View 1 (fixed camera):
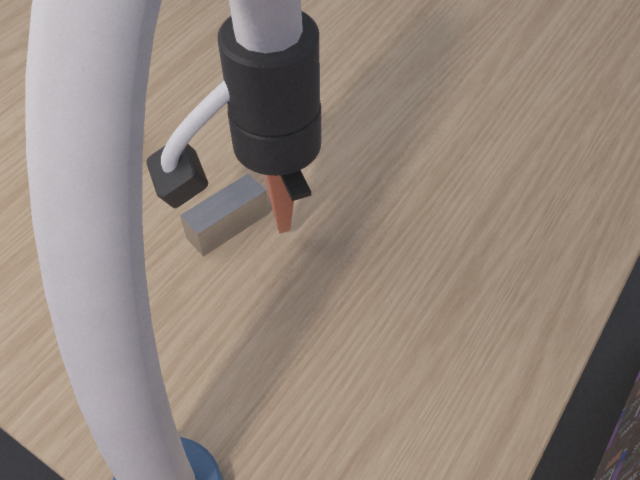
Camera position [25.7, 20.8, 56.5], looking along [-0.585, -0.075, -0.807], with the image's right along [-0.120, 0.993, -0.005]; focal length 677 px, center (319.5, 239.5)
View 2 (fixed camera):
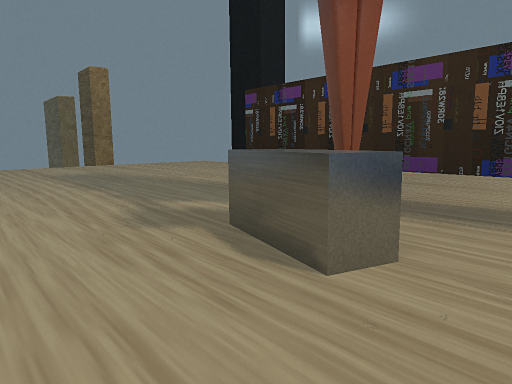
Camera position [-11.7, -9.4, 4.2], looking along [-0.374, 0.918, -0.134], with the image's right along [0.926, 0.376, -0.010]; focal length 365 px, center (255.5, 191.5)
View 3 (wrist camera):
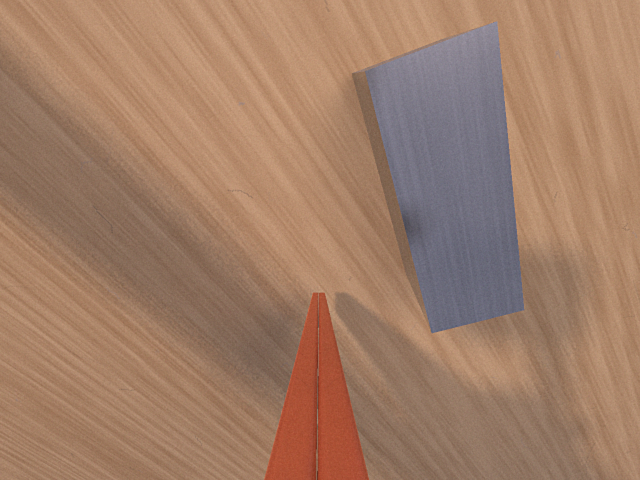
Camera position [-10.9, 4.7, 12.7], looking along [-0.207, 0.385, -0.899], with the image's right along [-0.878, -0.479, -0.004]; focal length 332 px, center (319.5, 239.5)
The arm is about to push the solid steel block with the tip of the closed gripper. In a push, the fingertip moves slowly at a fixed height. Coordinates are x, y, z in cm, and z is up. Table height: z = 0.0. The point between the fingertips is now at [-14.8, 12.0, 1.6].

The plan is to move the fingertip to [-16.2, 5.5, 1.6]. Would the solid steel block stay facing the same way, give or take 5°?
No
